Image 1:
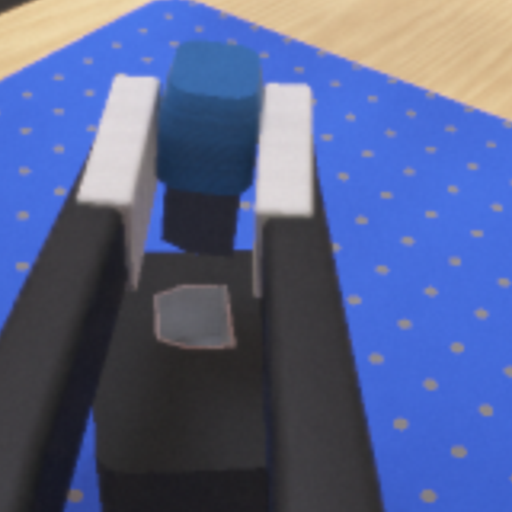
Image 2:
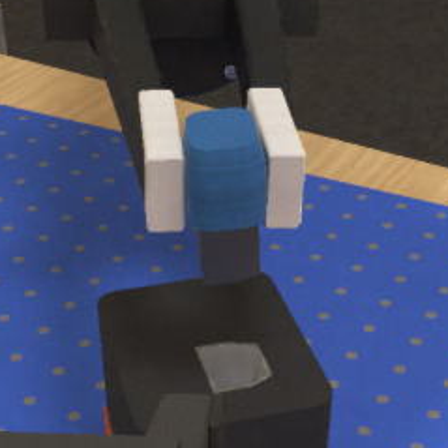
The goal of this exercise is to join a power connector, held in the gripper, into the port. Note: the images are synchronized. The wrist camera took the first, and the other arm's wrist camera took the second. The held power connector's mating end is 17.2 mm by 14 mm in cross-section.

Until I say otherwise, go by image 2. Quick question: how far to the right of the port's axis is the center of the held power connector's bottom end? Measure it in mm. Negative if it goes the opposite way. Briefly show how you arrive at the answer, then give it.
Tip at x=228, y=263, port at x=234, y=364
Gap along the axis ≈ 28.9 mm
Pushed straight in, it lands at x=228, y=355
Its miss has a component of 6.5 px to the left
Scale that way ≈ 3.81 px/mm
Offset = 6.5 / 3.81 = 1.7 mm
So: -1.7
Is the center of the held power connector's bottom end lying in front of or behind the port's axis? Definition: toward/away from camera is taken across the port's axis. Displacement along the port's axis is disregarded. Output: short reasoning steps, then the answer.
Image 2: tip at x=228, y=263, port at x=234, y=364
Image 1: tip at x=199, y=226, port at x=193, y=316
Let g be the gap along the axis, d the offset away from image 2's camera, and s the offset to the right in image 2
s ≈ -1.7 mm
In image 2 it looks 24.8 mm out along the axis: 0.78 g + 0.62 d = 24.8
In image 1 it looks 17.6 mm out along the axis: 0.71 g - 0.69 d + 0.14 s = 17.6
Solving: g = 28.8 mm, d = 3.8 mm
So: behind
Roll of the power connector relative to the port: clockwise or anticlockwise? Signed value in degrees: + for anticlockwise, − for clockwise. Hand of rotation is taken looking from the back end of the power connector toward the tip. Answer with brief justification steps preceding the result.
Across its tip, its midline runs from x=200, y=266 to x=256, y=260
Matched to the port, that would run from x=201, y=268 to x=255, y=257
So it's rolled about 9° clockwise
So: -9
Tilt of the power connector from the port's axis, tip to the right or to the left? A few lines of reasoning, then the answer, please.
Tip at x=228, y=263
30 mm back along its center line: x=222, y=152
If it were straight, that would be at x=229, y=150
The difference has a component of 6.6 px to the left
At about 4.43 px/mm, that's 6.6 / 4.43 = 1.5 mm
Its back end leans asin(1.5 / 30) = 3° that way, so its tip points to the right
So: right
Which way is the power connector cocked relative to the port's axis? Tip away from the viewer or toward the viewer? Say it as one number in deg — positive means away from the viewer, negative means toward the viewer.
1
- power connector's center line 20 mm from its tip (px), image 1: x=208, y=141
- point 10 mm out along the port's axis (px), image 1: x=193, y=282
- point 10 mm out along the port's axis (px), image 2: x=234, y=333
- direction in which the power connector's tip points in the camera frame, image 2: [0.06, 0.73, 0.68]
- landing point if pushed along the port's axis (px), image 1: x=197, y=329
